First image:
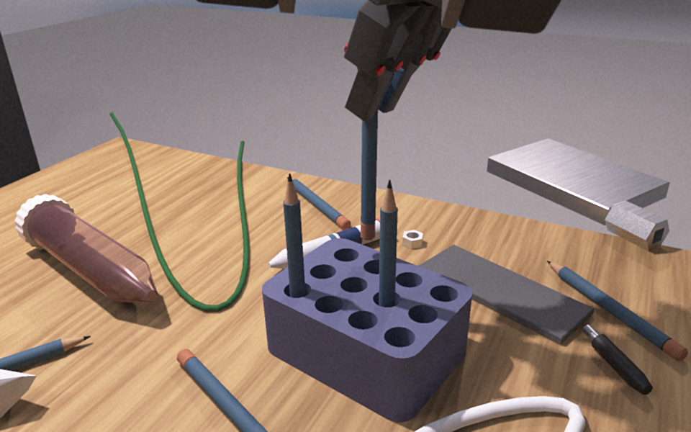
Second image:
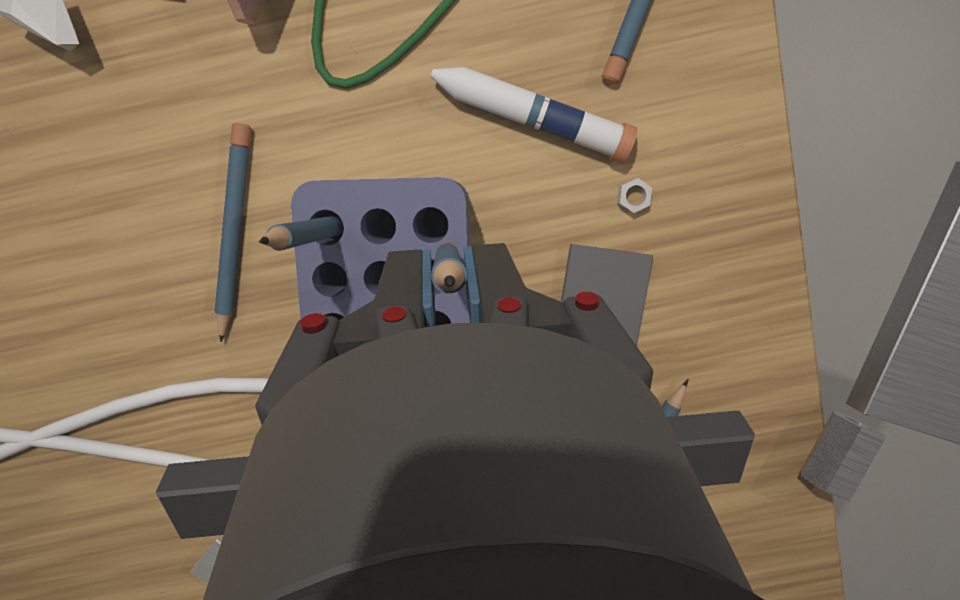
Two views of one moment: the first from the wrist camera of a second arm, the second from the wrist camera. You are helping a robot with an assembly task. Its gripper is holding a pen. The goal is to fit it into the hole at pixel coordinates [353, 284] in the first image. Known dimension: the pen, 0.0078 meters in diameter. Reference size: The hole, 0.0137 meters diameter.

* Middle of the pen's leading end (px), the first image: (367, 237)
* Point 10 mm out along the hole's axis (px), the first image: (353, 267)
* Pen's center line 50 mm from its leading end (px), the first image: (369, 147)
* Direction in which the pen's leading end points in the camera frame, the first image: [0.00, 0.92, 0.40]
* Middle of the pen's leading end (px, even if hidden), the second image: (447, 252)
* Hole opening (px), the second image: (381, 278)
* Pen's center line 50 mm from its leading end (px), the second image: (448, 263)
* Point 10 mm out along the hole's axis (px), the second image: (376, 282)
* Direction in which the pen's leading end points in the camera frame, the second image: [-0.07, -0.13, 0.99]
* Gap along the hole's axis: 10.8 mm
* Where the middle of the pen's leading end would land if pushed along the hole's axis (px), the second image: (449, 249)
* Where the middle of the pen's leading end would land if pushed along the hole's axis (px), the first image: (367, 254)

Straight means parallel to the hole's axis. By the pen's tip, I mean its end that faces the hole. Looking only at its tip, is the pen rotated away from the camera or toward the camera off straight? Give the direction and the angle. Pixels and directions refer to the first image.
Toward the camera, 5°

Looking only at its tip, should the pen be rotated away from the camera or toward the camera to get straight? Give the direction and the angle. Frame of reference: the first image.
Away from the camera, 5°

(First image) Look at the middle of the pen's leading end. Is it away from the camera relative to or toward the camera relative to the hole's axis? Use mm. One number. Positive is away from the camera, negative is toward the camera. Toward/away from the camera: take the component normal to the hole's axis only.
27.7

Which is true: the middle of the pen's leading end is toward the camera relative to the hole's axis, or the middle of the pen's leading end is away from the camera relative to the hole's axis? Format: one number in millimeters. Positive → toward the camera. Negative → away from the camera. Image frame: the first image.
-27.7

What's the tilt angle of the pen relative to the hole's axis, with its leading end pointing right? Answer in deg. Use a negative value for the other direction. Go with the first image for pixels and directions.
-1
